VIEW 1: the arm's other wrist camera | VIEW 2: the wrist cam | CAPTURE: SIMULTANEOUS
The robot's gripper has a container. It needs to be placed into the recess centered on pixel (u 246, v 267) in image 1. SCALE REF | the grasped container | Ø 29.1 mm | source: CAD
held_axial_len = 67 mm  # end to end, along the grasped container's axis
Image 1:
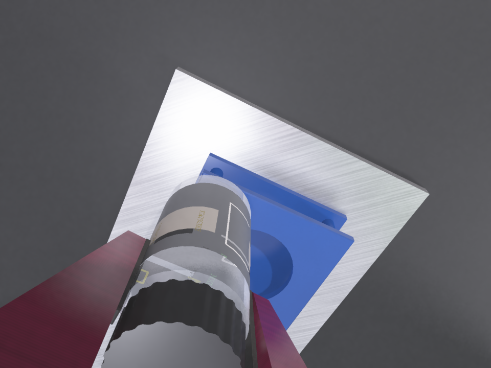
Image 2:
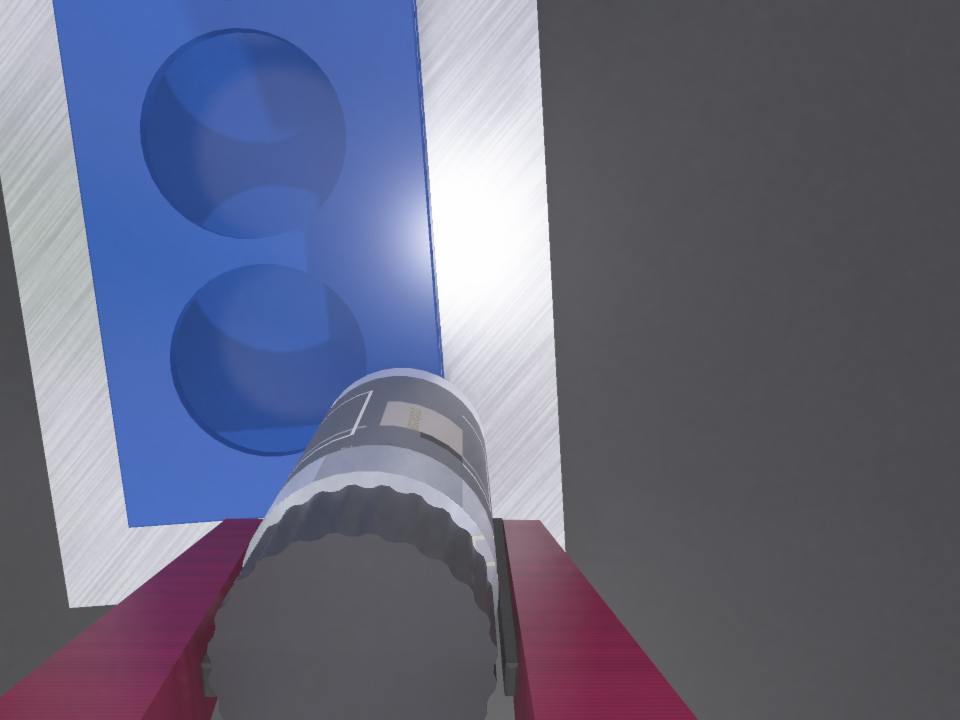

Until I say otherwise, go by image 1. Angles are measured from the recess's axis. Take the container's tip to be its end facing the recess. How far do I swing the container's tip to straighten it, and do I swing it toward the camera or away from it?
3°, toward the camera
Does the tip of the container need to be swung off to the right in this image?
Yes.
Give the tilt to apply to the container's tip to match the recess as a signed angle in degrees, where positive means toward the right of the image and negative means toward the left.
+2°
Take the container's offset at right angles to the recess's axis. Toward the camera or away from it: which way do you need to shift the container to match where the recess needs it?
Away
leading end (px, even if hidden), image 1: [208, 211]
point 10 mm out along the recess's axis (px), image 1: [245, 285]
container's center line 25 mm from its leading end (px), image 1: [200, 252]
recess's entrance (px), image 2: [268, 362]
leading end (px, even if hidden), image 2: [404, 444]
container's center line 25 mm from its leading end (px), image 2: [391, 497]
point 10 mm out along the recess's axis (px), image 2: [254, 371]
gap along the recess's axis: 1 mm
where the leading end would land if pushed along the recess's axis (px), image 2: [404, 443]
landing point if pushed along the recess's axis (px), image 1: [209, 210]
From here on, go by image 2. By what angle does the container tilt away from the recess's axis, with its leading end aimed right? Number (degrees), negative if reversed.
0
